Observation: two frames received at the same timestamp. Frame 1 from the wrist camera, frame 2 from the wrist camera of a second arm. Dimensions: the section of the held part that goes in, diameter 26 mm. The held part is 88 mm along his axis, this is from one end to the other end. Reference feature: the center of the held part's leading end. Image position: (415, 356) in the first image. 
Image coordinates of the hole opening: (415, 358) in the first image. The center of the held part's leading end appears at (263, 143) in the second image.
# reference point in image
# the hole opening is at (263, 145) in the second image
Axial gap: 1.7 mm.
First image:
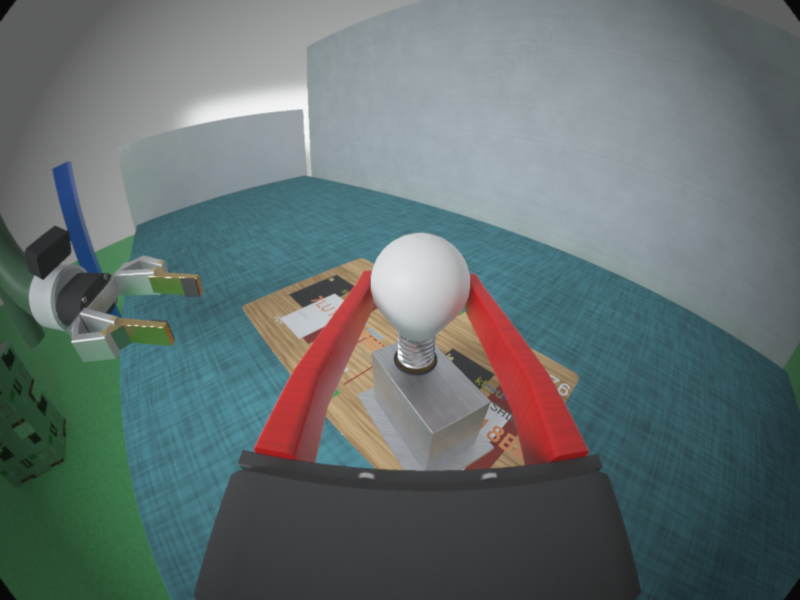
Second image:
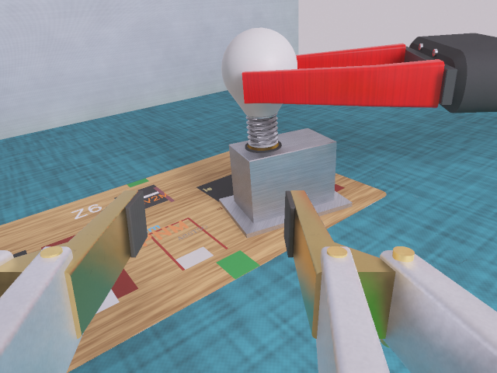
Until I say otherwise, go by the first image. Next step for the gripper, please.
It's lined up and straight, so guide it straight in.
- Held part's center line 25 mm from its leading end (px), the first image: (417, 329)
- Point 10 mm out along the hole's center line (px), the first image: (416, 347)
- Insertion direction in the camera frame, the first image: [-0.01, 0.83, 0.55]
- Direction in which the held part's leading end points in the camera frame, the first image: [-0.02, 0.83, 0.55]
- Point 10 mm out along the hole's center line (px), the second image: (262, 133)
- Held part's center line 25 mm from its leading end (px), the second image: (261, 113)
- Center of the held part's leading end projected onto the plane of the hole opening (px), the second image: (263, 145)
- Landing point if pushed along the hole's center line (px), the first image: (415, 358)
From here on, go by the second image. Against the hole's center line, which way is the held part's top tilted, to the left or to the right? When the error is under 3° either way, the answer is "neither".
neither
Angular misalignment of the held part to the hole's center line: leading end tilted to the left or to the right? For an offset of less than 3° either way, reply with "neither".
neither
